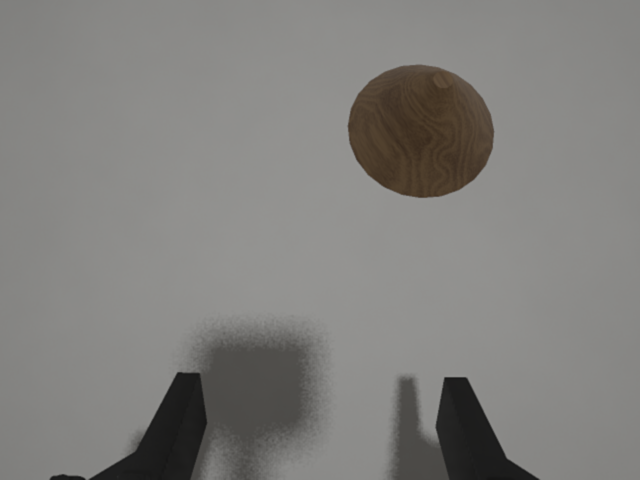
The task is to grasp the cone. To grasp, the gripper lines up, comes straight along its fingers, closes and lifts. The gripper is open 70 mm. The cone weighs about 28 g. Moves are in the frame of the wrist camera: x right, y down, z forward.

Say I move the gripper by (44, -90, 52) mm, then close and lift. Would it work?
No

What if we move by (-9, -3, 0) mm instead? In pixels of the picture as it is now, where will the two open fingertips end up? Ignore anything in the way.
(172, 388) and (407, 392)

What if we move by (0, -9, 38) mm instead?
(229, 341) and (412, 344)

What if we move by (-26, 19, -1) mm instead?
(116, 465) and (353, 470)

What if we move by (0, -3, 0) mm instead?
(203, 388) and (439, 392)
